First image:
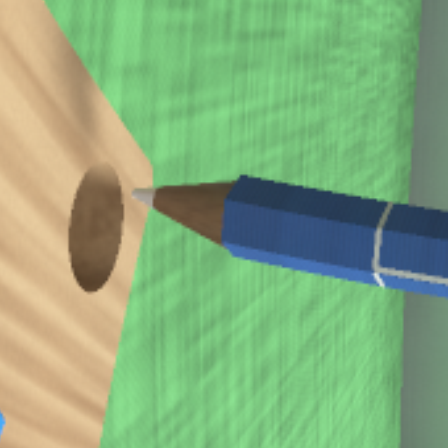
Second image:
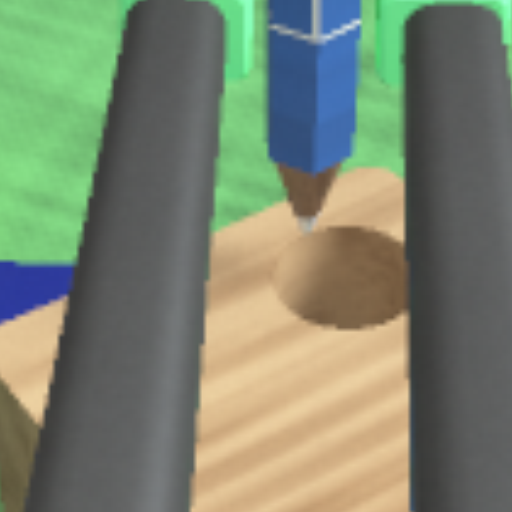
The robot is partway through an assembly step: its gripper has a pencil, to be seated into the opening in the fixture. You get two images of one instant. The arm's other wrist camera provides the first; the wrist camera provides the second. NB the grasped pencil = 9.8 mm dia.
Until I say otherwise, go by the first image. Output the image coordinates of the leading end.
(133, 192)
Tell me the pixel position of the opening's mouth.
(97, 227)
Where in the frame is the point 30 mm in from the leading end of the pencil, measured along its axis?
(368, 241)
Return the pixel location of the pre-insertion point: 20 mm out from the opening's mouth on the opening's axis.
(250, 251)
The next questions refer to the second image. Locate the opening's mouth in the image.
(347, 276)
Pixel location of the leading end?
(305, 230)
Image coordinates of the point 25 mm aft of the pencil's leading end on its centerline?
(311, 61)
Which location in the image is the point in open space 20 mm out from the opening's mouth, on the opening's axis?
(353, 133)
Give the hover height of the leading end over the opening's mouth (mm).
4.7 mm
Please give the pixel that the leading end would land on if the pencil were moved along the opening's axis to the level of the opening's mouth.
(305, 263)
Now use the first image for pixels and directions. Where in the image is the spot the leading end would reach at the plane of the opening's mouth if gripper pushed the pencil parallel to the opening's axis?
(99, 186)
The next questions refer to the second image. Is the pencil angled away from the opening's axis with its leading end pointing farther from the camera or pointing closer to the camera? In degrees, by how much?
farther, 6 deg
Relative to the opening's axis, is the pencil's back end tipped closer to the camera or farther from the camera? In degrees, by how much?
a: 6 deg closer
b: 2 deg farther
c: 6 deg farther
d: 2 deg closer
a
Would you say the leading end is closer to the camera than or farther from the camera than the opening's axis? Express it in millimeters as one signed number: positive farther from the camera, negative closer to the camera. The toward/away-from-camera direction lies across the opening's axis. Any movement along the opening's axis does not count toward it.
1.9
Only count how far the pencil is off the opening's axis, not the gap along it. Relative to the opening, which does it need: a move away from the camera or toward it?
toward
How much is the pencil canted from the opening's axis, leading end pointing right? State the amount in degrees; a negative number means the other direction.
0
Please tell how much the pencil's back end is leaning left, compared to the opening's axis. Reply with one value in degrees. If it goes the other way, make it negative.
0
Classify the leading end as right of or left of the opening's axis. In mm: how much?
left, 4.5 mm
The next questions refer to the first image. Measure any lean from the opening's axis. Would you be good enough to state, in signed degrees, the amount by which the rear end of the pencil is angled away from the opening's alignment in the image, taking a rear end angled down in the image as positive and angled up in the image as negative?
+4°
